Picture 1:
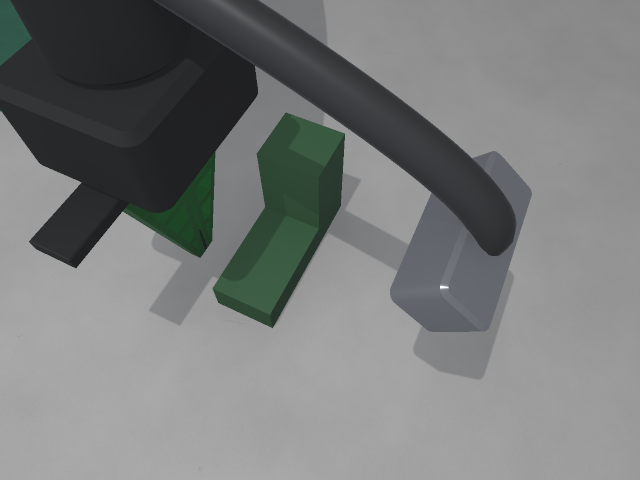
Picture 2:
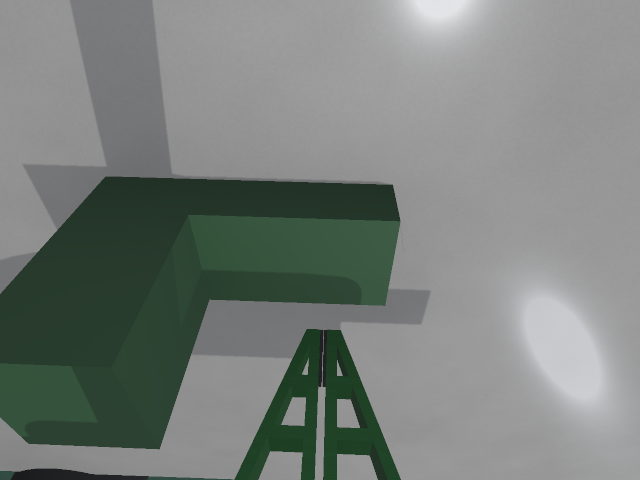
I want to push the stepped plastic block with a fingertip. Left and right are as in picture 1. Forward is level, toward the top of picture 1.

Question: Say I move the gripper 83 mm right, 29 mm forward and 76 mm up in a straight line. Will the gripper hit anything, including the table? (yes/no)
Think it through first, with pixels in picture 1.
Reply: Path of the gripper's tip: (201, 247) to (370, 97)
Height above the table: 15 mm to 91 mm
After 48 mm, a finger hits the stepped plastic block at (276, 161).
Answer: yes
